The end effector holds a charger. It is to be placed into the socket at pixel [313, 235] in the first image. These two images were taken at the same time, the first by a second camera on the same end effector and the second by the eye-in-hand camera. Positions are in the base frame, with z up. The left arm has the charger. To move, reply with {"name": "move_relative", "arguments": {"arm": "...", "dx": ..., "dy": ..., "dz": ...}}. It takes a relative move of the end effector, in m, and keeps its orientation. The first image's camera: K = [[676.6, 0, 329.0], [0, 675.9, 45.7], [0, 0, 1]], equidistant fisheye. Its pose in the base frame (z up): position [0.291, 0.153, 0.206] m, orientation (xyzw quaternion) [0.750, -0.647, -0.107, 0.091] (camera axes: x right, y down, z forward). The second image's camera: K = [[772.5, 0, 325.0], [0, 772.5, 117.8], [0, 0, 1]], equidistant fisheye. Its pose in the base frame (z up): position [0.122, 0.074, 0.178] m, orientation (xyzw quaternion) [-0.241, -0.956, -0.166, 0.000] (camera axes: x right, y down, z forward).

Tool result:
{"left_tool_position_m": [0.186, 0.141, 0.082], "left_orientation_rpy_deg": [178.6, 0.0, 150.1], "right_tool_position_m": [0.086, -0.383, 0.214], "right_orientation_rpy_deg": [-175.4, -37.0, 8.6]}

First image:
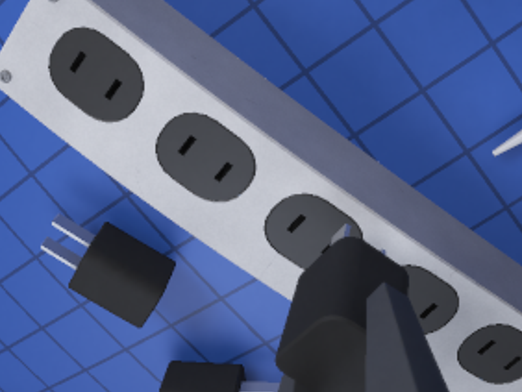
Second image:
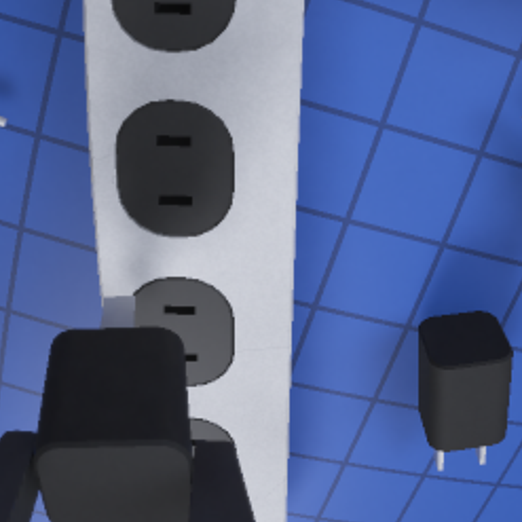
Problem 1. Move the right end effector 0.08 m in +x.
{"name": "move_relative", "arguments": {"arm": "right", "dx": 0.080, "dy": 0.000, "dz": 0.000}}

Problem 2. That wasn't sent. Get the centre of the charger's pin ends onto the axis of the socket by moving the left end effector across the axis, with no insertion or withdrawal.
{"name": "move_relative", "arguments": {"arm": "left", "dx": -0.005, "dy": 0.013, "dz": 0.000}}
